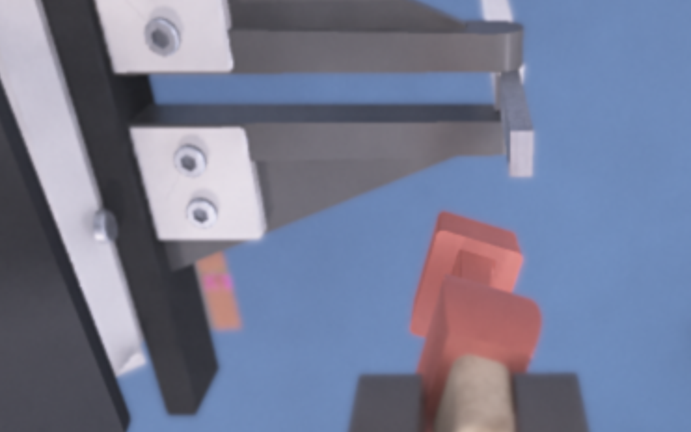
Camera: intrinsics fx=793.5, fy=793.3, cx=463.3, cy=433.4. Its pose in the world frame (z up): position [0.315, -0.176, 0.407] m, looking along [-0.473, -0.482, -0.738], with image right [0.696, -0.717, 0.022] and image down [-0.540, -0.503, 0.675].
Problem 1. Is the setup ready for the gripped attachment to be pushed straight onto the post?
No. Tilt the gripped attachment's rear end 10° to the far side, pivoting on its leading end. Twist it 18° counterclockwise, as seen from its rear end. Move the gripped attachment 0.008 m right and 0.013 m to the near side. Then push it straight on.

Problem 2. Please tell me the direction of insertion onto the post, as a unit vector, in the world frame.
[-0.04, -0.06, -1.00]

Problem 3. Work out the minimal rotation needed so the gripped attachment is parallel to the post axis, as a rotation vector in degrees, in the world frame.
[7, -8, 0]

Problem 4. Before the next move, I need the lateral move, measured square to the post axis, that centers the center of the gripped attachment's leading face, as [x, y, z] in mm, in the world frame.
[14.7, 4.8, -0.9]

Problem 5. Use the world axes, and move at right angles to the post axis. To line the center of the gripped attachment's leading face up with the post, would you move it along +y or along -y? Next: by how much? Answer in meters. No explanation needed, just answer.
+y, 0.005 m

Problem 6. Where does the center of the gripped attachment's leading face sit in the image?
(463, 269)

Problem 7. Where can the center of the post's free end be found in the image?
(521, 154)

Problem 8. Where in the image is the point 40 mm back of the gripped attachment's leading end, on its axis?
(470, 406)

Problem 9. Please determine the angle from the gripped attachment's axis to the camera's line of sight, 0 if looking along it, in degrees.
16°

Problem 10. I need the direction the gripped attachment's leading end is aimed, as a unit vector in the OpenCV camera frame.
[-0.01, -0.46, 0.89]

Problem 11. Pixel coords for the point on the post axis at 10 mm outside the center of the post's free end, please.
(527, 186)

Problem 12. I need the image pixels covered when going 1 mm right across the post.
8.6

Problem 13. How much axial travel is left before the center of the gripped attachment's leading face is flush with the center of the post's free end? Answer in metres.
0.001 m

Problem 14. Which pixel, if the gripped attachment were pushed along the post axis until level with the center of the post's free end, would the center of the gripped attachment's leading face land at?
(463, 264)

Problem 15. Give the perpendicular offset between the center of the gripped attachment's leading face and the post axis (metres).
0.016 m
